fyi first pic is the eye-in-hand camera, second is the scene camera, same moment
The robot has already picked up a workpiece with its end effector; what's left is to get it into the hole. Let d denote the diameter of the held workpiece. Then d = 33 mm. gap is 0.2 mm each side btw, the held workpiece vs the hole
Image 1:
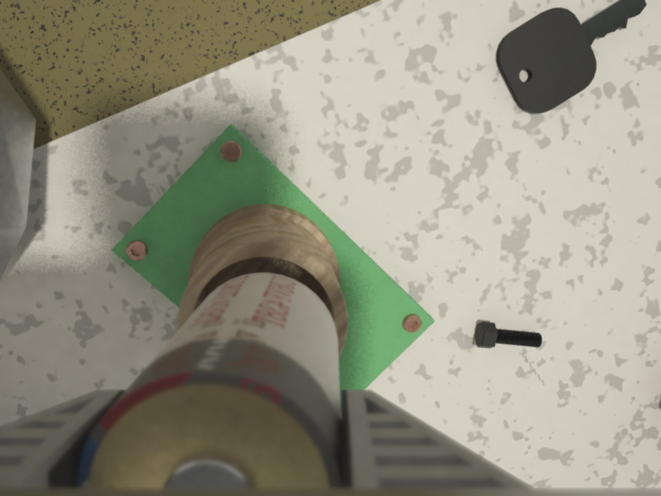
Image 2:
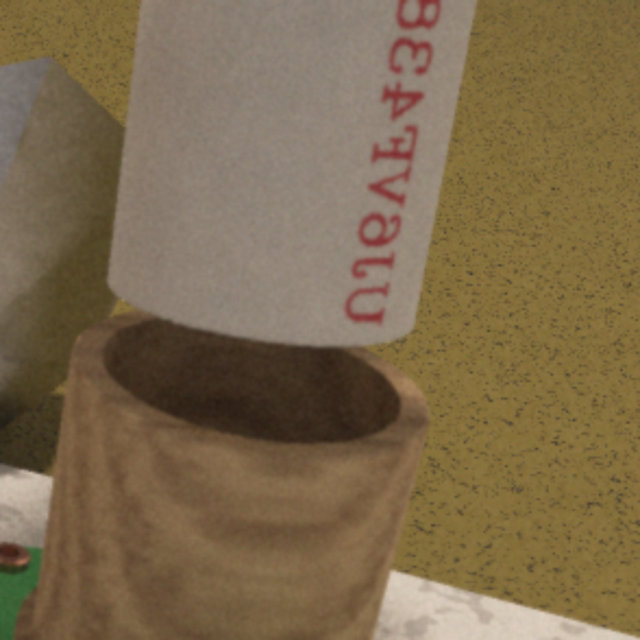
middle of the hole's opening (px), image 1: [264, 325]
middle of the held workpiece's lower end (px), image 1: [263, 345]
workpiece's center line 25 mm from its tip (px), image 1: [248, 388]
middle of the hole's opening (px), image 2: [252, 376]
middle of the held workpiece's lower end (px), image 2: [260, 304]
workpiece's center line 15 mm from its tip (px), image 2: [282, 161]
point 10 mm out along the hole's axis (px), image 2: [269, 289]
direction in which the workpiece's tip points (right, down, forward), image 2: [-0.13, 0.90, 0.41]
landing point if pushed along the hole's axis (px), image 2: [245, 378]
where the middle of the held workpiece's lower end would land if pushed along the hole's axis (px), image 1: [264, 331]
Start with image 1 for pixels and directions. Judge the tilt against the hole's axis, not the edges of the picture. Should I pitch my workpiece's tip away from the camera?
No.
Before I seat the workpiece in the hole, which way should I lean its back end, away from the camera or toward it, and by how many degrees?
Away from the camera, by 4 degrees.
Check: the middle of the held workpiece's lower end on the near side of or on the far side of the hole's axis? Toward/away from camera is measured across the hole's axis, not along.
far side
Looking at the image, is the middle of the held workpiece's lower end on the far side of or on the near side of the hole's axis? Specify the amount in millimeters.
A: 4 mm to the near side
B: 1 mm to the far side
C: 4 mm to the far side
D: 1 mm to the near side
B
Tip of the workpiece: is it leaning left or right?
Right.
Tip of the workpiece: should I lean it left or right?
Left.
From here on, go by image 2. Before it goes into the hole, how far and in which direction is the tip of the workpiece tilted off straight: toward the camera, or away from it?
7° toward the camera
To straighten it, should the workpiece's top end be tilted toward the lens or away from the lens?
Toward the lens, 7 degrees.
